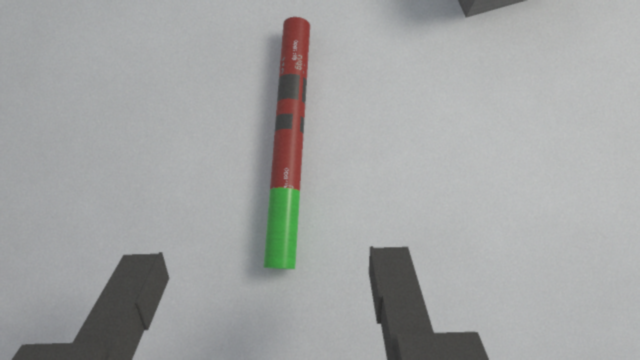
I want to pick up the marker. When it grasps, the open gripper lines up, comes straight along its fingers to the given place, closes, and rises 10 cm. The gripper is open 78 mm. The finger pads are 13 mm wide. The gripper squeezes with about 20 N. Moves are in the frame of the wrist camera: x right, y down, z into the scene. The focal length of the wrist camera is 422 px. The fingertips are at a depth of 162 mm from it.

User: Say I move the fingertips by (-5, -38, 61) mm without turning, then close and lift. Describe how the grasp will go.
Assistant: It's held firmly, and lifts cleanly.

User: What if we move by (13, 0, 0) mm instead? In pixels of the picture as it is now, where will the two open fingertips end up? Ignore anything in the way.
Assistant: (200, 265) and (403, 259)

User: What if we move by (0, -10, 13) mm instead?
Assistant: (177, 234) and (365, 229)

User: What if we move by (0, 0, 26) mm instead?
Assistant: (187, 253) and (362, 248)

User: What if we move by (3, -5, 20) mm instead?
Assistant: (191, 243) and (371, 238)

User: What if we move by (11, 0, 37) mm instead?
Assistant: (217, 249) and (382, 244)

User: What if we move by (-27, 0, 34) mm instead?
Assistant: (135, 250) and (303, 245)

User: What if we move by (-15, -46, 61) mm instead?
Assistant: (180, 154) and (328, 150)

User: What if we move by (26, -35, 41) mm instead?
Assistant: (250, 176) and (412, 171)
